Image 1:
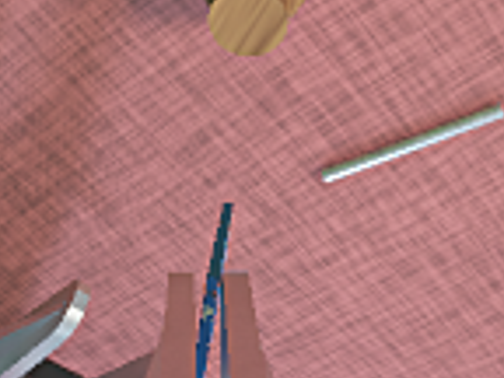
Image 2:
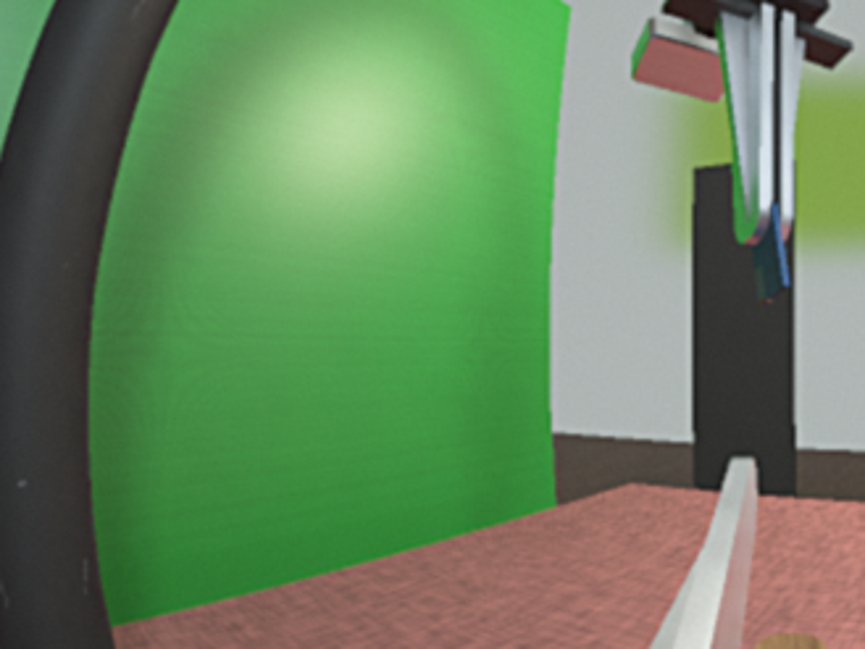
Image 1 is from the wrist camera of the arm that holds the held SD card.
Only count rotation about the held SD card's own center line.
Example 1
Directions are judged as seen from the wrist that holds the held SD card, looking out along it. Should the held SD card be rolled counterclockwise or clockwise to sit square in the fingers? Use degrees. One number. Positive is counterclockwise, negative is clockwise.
+7
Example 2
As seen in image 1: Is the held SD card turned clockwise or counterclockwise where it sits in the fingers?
clockwise
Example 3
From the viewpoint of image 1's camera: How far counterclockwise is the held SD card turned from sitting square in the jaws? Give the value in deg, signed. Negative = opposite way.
-7
